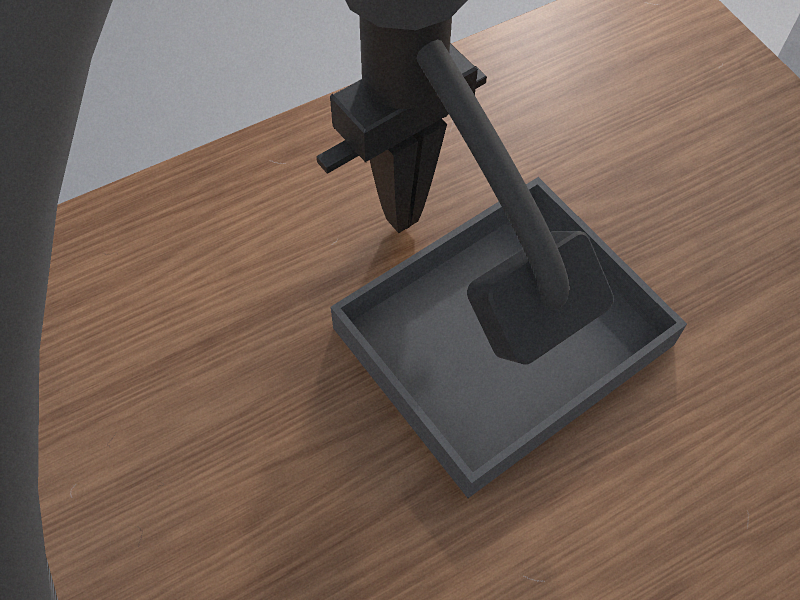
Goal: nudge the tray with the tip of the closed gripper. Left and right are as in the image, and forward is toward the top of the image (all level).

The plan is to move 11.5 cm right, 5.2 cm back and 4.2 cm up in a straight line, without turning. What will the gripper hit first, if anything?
The tray
